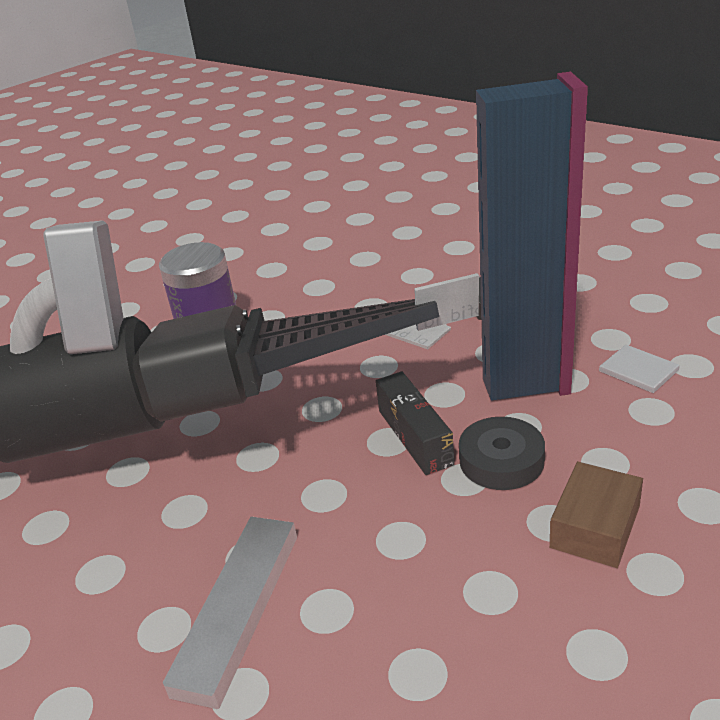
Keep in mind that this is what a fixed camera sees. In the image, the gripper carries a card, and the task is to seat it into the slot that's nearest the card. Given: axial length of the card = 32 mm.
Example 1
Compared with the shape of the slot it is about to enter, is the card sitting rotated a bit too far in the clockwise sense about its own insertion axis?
Yes

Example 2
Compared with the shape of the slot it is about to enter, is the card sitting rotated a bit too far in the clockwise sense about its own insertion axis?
Yes

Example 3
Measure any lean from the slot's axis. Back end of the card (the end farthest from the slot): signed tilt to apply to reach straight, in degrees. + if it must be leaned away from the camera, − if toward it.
9°

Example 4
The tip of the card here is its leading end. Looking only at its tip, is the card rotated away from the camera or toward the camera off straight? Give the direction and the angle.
Away from the camera, 9°

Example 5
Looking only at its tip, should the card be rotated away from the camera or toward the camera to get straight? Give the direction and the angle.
Toward the camera, 9°

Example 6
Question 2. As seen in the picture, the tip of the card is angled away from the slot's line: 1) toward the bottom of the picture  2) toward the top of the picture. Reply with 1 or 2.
2

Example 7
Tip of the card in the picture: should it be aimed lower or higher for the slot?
lower

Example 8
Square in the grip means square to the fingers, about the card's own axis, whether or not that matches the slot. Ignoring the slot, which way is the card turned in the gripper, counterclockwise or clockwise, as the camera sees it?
It's turned clockwise in the gripper.

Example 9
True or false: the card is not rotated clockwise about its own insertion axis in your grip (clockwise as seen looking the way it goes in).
False

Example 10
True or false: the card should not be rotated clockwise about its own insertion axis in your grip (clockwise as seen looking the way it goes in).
True
